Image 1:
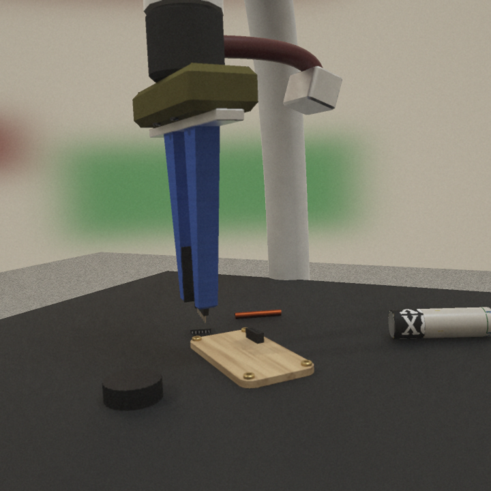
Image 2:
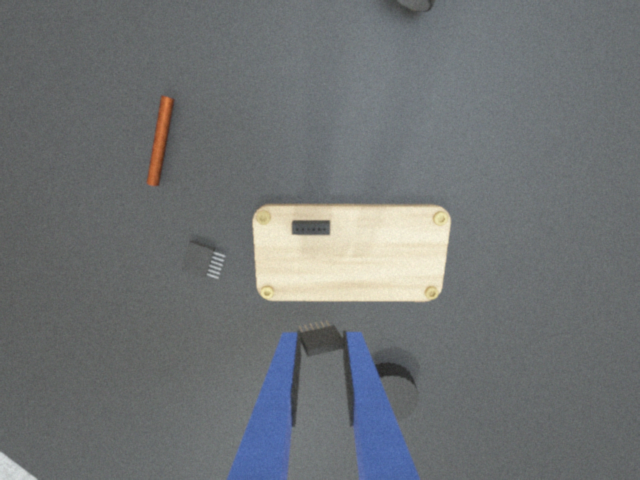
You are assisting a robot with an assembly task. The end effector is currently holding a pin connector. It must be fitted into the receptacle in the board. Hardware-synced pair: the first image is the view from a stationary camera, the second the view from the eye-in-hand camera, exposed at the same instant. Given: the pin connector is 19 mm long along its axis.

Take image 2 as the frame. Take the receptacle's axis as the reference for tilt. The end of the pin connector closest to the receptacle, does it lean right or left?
It leans left.
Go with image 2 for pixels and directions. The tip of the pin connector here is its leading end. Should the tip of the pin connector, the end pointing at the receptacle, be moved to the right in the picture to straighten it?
Yes
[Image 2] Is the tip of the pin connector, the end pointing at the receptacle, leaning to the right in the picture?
No
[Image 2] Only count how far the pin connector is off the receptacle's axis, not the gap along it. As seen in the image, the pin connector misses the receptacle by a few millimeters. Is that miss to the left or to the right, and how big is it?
To the right, 3.2 mm
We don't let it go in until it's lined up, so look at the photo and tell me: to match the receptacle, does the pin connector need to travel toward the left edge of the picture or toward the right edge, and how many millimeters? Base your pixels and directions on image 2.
Toward the left edge, 3.2 mm
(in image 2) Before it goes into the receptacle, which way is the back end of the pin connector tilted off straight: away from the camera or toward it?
The back end is tilted 3° away from the camera.
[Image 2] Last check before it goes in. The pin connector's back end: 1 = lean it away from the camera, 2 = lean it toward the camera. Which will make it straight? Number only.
2
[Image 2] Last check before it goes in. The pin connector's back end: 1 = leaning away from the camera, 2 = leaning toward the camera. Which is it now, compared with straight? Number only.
1
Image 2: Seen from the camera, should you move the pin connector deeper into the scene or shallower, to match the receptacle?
Shallower
